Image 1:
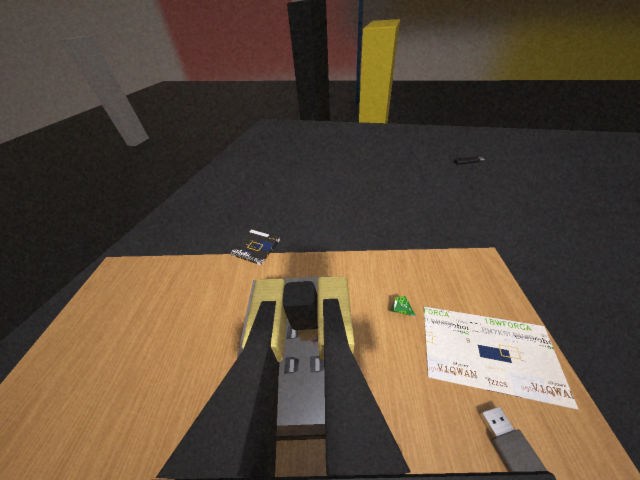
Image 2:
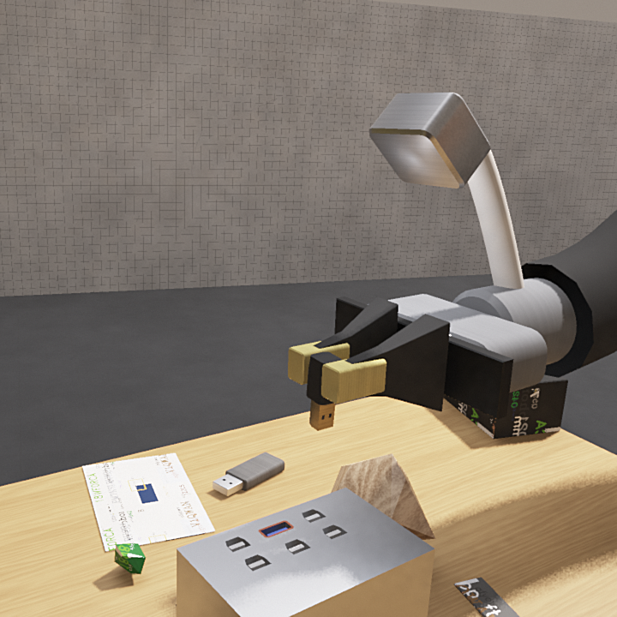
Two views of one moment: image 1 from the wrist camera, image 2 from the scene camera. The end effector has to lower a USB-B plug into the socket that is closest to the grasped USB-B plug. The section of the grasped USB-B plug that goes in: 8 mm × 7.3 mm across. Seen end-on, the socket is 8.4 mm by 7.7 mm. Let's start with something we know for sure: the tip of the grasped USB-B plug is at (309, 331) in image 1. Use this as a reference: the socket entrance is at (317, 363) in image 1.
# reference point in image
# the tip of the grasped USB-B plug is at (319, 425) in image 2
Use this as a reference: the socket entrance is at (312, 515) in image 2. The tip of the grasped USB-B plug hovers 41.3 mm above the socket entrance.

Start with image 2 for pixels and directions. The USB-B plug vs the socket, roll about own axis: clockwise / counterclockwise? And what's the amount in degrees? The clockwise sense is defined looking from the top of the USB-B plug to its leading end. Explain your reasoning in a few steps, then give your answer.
Across its leading end, its midline runs from (312, 427) to (327, 423)
Matched to the socket, that would run from (312, 427) to (327, 423)
So it's rolled about 0°
Answer: 0 deg
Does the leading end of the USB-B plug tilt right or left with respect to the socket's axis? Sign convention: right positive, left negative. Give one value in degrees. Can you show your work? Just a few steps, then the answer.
Leading end at (319, 425)
20 mm back along its center line: (324, 380)
If it were straight, that would be at (322, 379)
The difference has a component of 1.3 px right
At about 2.52 px/mm, that's 1.3 / 2.52 = 0.5 mm
Its top leans asin(0.5 / 20) = 1° that way, so its leading end points left
Answer: -1
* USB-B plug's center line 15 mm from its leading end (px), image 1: (304, 314)
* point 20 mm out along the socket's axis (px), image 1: (314, 349)
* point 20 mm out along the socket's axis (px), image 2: (315, 472)
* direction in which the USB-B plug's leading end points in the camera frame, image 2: [-0.08, 0.94, 0.32]
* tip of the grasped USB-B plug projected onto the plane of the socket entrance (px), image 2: (314, 514)
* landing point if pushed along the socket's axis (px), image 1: (317, 365)
